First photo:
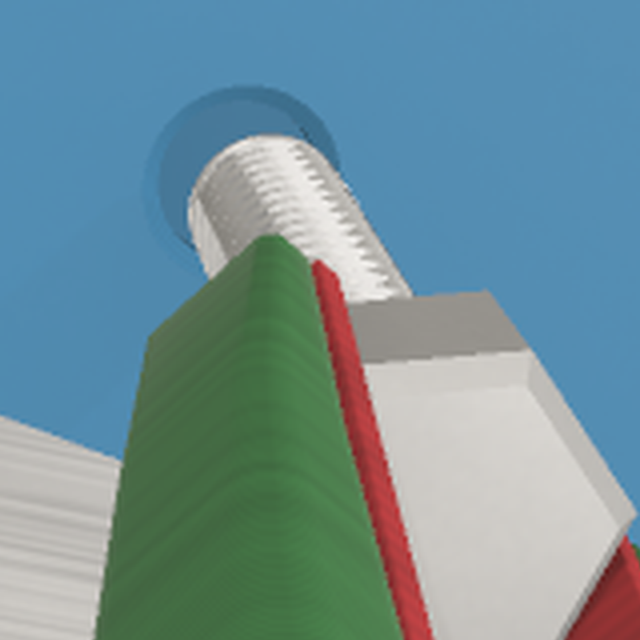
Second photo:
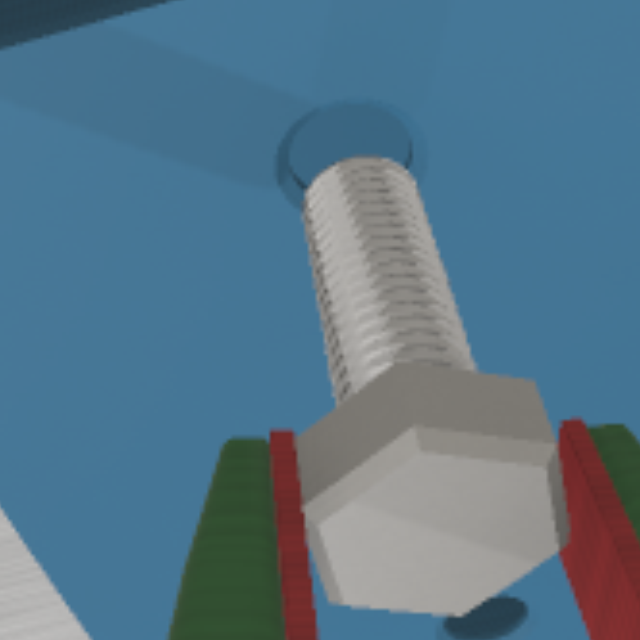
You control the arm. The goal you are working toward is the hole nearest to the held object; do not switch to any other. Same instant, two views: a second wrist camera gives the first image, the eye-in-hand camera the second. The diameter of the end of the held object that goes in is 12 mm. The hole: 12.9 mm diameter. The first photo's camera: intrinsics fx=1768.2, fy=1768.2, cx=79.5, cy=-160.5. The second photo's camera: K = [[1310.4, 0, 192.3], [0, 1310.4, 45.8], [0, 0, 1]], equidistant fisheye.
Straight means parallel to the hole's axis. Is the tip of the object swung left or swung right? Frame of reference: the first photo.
It's swung right.
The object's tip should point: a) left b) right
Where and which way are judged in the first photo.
a
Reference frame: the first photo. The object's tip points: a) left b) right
b
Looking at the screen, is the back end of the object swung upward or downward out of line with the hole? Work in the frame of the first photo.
downward
